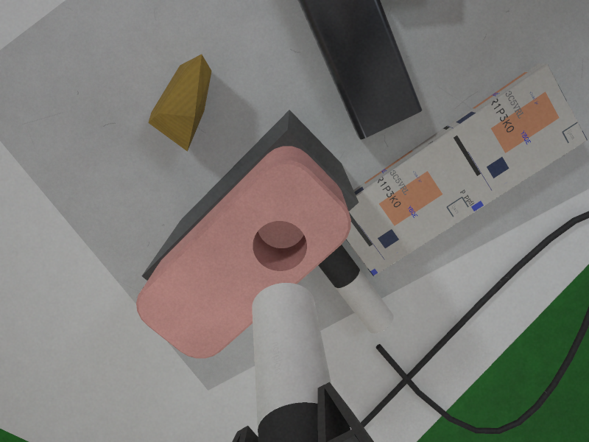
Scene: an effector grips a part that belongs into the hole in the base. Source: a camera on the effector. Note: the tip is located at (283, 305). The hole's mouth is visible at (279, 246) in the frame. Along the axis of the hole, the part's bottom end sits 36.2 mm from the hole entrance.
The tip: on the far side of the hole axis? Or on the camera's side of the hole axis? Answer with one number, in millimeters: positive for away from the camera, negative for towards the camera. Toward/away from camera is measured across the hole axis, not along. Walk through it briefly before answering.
Tip at (283, 305), hole at (279, 246)
Gap along the axis ≈ 36.2 mm
Pushed straight in, it lands at (285, 255)
Its miss has a component of 8.3 px away from the camera
Scale that way ≈ 2.53 px/mm
Offset = 8.3 / 2.53 = 3.3 mm
So: 3.3
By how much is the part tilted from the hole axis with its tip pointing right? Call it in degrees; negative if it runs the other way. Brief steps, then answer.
Tip at (283, 305)
30 mm back along its center line: (294, 395)
If it were straight, that would be at (280, 371)
The difference has a component of 16.0 px right
At about 4.27 px/mm, that's 16.0 / 4.27 = 3.7 mm
Its back end leans asin(3.7 / 30) = 7° that way, so its tip points left
So: -7
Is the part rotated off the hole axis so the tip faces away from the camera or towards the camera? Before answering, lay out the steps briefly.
If it were straight, the part would be seen about 30° from end-on
It's seen about 45° from end-on
Its back end leans 45 - 30 = 15° away from the camera, so its tip points towards the camera
So: Towards
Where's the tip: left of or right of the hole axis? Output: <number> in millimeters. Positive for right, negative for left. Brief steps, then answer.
Tip at (283, 305), hole at (279, 246)
Gap along the axis ≈ 36.2 mm
Pushed straight in, it lands at (285, 255)
Its miss has a component of 6.3 px right
Scale that way ≈ 2.75 px/mm
Offset = 6.3 / 2.75 = 2.3 mm
So: 2.3
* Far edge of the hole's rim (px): (278, 271)
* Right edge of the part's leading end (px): (314, 304)
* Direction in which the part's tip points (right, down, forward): [-0.11, -0.56, 0.82]
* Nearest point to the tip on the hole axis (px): (276, 295)
